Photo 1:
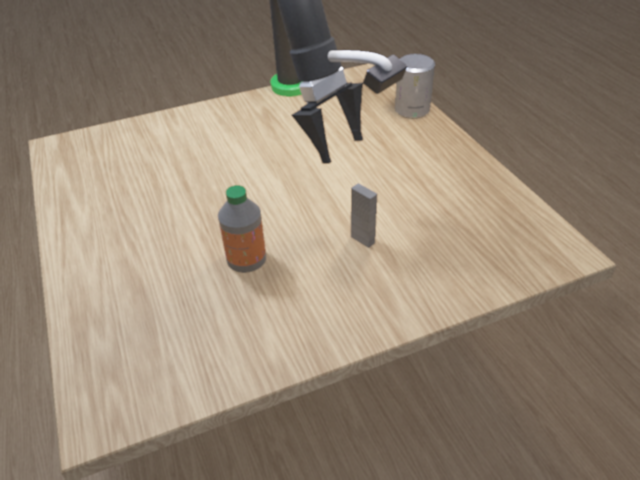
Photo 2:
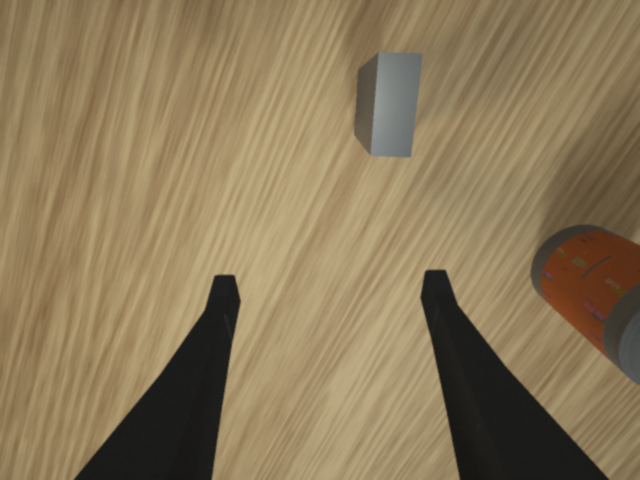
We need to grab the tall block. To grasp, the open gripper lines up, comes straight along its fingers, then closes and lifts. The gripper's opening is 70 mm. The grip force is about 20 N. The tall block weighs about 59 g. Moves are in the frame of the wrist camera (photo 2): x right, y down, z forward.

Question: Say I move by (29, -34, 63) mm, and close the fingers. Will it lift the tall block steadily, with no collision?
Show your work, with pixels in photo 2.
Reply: Open fingertips: (316, 212) and (446, 208)
Their height above the table: 59 mm
Way in: clear.
Between the pads: nothing. They close 30 mm to the side of it.
Answer: No.

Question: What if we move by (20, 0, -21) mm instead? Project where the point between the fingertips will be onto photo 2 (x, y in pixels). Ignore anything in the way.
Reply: (393, 293)

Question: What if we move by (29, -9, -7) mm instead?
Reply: (410, 262)
